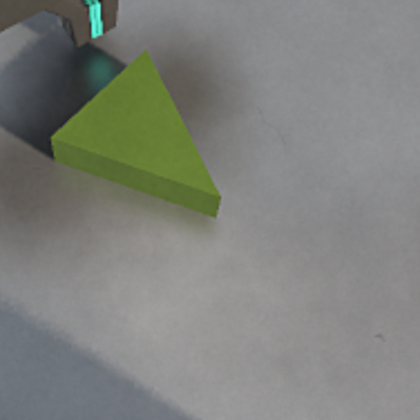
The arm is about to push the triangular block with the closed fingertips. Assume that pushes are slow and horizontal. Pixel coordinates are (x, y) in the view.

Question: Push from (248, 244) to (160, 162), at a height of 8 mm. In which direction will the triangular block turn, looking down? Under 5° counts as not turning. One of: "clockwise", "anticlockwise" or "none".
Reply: none
